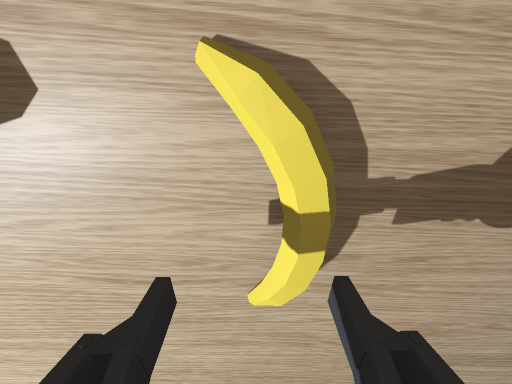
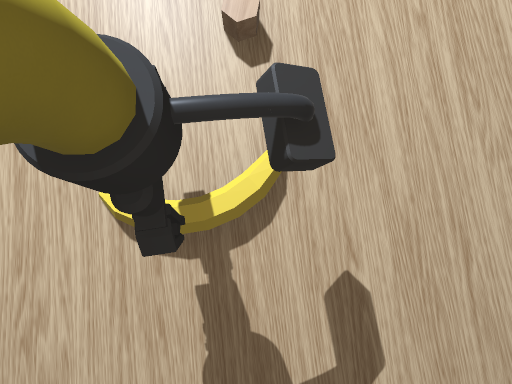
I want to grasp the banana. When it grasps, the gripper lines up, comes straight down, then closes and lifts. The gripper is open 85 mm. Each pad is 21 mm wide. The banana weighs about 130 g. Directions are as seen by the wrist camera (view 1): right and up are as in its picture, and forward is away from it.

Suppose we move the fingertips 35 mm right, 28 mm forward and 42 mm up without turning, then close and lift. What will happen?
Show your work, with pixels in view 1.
Open fingertips: (242, 208) and (367, 208)
Their height above the table: 12 mm
Way in: clear.
The fingers overlap it by 18 mm from their tips.
Width at the pads: 37 mm
Once gripped, the pads press on it about 5° from head-on.
Weight: about 130 g
Center of mass: (290, 213), 12 mm horizontally from the middle of where it's gripped
The pads can hold that.
Answer: It's held firmly, and lifts cleanly.
